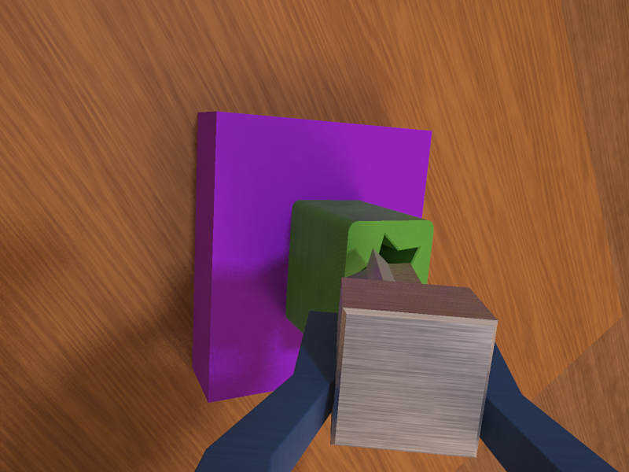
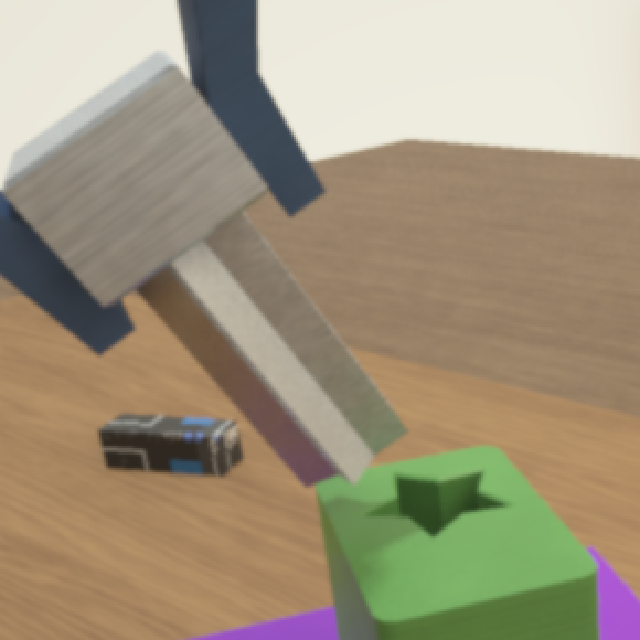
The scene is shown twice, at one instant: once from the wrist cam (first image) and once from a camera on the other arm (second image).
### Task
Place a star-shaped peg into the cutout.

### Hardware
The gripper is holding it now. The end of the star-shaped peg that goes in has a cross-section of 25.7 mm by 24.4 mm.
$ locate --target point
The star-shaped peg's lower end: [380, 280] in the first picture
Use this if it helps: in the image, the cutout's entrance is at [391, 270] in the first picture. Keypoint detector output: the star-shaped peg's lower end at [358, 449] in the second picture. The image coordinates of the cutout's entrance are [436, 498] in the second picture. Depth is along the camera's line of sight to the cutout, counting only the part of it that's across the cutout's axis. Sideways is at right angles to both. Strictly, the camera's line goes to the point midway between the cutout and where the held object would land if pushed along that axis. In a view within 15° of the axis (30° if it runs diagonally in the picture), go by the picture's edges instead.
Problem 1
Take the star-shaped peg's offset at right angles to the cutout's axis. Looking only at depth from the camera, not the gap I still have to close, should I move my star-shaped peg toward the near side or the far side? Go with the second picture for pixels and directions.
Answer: Toward the far side.

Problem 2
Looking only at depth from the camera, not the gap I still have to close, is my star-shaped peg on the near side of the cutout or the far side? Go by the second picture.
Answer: It's on the near side.

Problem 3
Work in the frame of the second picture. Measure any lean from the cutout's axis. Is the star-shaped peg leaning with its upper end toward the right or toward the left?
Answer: Its upper end is leaning toward the left.

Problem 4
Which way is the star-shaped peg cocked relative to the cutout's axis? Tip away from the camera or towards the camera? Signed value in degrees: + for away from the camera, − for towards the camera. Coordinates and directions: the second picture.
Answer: +6

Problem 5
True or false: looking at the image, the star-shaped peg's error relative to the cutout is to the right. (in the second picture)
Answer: False
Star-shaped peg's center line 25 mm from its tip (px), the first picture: [386, 301]
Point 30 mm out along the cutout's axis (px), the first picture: [436, 292]
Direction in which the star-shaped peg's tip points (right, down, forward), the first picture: [0.04, -0.20, 0.98]
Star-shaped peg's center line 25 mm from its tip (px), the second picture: [285, 359]
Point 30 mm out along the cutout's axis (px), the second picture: [423, 368]
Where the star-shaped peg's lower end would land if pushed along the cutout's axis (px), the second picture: [366, 510]
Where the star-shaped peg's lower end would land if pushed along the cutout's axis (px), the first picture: [361, 270]

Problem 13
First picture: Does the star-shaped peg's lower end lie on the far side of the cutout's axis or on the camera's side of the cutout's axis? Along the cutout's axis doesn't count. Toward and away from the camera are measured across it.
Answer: Camera's side

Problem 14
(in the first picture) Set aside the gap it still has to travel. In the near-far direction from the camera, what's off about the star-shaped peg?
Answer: It's too near the camera.
